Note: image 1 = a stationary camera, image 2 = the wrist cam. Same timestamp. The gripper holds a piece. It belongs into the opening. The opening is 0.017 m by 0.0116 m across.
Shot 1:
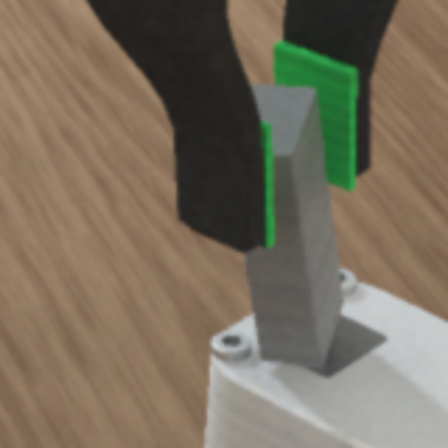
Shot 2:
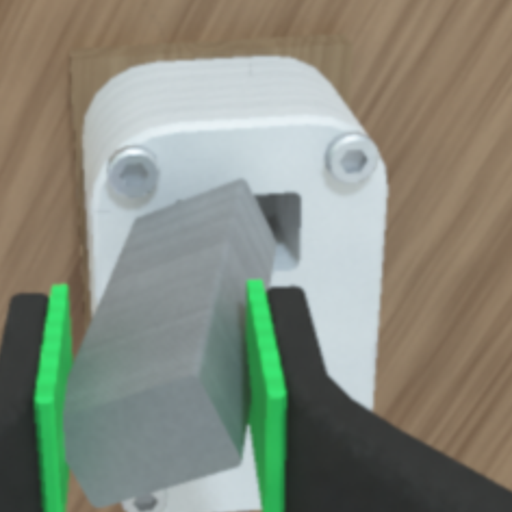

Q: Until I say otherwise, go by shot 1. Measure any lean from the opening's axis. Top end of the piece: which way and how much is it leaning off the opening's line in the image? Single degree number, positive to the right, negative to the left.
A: -9.8°
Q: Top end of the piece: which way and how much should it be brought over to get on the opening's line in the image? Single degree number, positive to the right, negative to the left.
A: 9.8°
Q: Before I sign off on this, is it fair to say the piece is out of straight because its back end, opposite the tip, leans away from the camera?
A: No
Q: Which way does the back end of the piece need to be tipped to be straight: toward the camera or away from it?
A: The back end needs to be tipped away from the camera.
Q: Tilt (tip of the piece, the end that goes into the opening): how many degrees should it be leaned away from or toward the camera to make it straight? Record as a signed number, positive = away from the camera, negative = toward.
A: -11.9°
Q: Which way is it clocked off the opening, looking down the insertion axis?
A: Counterclockwise
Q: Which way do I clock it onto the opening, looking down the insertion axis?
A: Clockwise
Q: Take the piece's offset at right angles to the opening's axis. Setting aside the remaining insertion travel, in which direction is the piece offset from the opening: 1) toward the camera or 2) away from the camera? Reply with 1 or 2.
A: 1
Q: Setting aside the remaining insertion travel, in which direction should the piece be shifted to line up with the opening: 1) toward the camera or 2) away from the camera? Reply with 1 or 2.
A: 2
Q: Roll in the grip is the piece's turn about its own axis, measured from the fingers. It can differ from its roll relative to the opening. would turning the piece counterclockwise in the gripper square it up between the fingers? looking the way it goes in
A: no
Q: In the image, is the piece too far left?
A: Yes
